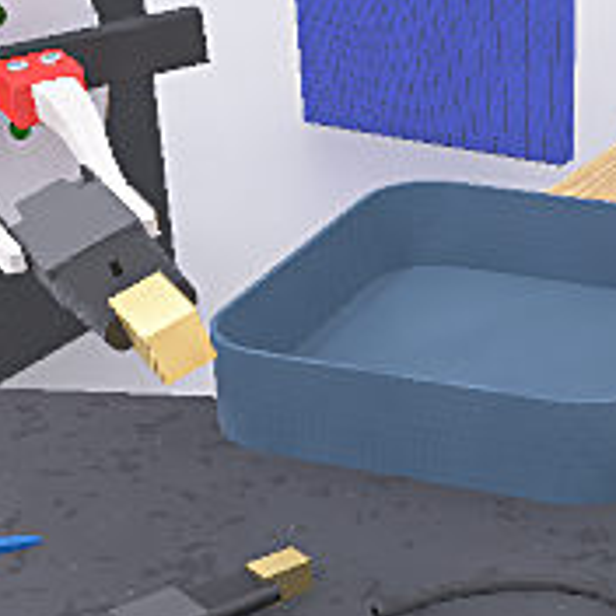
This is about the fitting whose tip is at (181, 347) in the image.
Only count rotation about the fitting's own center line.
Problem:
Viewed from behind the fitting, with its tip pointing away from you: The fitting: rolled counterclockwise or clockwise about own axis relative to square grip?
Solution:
clockwise
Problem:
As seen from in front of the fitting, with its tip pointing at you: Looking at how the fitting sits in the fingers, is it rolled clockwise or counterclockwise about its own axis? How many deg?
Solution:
counterclockwise, 15 deg
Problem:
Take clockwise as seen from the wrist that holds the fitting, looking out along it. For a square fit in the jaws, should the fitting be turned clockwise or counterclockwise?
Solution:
counterclockwise
